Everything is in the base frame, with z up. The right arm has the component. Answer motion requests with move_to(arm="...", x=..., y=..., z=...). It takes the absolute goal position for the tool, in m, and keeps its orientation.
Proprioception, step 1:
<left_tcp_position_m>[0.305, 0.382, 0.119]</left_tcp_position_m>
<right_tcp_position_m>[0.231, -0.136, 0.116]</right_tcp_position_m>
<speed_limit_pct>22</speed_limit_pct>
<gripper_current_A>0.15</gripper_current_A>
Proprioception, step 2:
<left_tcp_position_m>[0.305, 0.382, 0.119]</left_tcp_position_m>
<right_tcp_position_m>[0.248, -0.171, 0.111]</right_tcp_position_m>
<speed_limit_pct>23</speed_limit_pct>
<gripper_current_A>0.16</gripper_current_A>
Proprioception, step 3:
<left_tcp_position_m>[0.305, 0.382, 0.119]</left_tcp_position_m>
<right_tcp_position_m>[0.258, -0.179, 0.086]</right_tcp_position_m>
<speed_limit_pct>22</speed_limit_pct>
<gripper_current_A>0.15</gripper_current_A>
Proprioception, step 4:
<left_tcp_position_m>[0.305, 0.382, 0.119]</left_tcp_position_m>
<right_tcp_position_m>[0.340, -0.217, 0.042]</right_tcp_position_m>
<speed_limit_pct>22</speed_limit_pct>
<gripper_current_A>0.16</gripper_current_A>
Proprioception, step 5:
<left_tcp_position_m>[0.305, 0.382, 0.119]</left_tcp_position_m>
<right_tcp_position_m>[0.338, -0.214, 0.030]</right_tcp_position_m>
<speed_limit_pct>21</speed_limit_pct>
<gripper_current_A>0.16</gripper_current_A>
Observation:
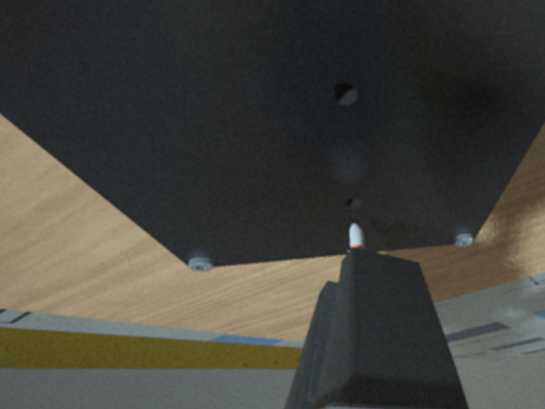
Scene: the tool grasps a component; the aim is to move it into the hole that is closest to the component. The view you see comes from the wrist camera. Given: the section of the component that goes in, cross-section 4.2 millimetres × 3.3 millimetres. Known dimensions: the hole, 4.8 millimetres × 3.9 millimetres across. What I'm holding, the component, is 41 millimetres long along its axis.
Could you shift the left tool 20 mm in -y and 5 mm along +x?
move_to(arm="left", x=0.310, y=0.362, z=0.119)

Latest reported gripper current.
0.16 A

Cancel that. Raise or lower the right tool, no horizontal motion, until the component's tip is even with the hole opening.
move_to(arm="right", x=0.338, y=-0.214, z=0.023)
